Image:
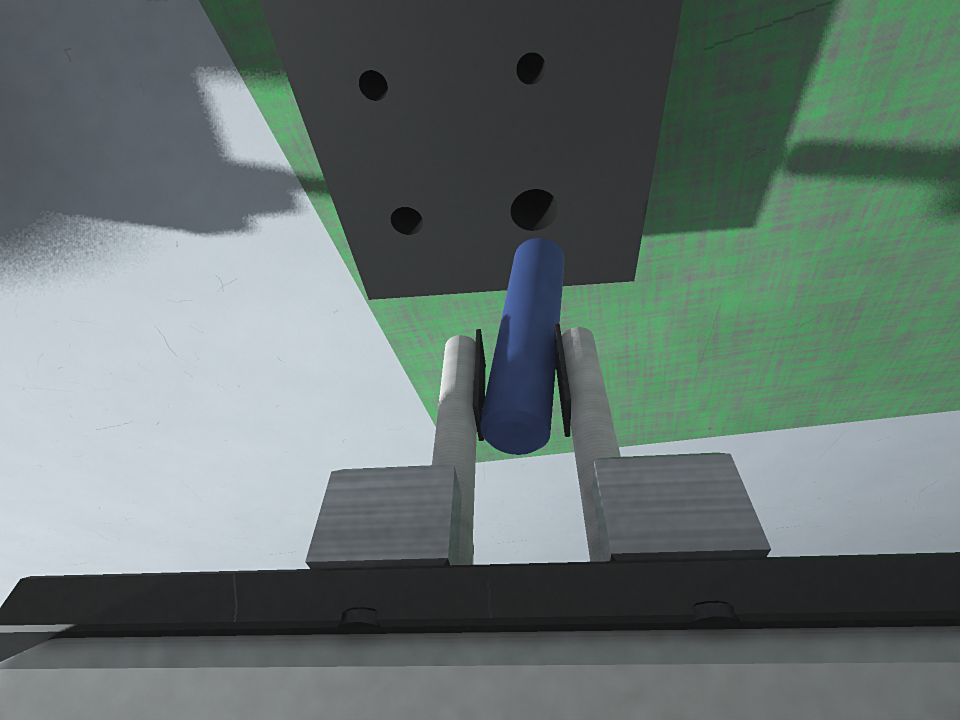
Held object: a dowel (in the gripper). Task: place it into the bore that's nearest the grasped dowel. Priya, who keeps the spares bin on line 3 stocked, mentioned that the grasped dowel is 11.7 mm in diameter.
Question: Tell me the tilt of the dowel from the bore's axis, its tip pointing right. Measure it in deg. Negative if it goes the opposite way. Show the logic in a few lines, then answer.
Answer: Tip at (539, 256)
50 mm back along its center line: (514, 427)
If it were straight, that would be at (559, 440)
The difference has a component of 42.5 px left
At about 6.01 px/mm, that's 42.5 / 6.01 = 7.1 mm
Its rear end leans asin(7.1 / 50) = 8° that way, so its tip points right
So: 8
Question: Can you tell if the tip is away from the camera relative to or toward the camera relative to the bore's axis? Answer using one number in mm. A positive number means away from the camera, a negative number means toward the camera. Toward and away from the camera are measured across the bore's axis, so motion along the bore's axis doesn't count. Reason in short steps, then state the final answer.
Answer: Tip at (539, 256), bore at (534, 210)
Gap along the axis ≈ 25.6 mm
Pushed straight in, it lands at (533, 197)
Its miss has a component of 12.9 px toward the camera
Scale that way ≈ 3.25 px/mm
Offset = 12.9 / 3.25 = 4.0 mm
So: -4.0
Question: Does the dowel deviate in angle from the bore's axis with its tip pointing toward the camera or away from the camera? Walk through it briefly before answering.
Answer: Tip at (539, 256)
50 mm back along its center line: (514, 427)
If it were straight, that would be at (559, 440)
The difference has a component of 13.8 px toward the camera
At about 3.23 px/mm, that's 13.8 / 3.23 = 4.3 mm
Its rear end leans asin(4.3 / 50) = 5° that way, so its tip points away from the camera
So: Away
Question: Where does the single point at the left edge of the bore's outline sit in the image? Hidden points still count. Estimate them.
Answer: (510, 214)
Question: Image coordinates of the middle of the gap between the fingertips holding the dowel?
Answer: (518, 344)
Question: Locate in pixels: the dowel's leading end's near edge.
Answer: (538, 240)
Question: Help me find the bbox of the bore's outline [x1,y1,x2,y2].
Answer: [510, 189, 557, 230]
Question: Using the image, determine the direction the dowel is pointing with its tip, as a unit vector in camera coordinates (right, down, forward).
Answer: [0.17, -0.71, 0.69]
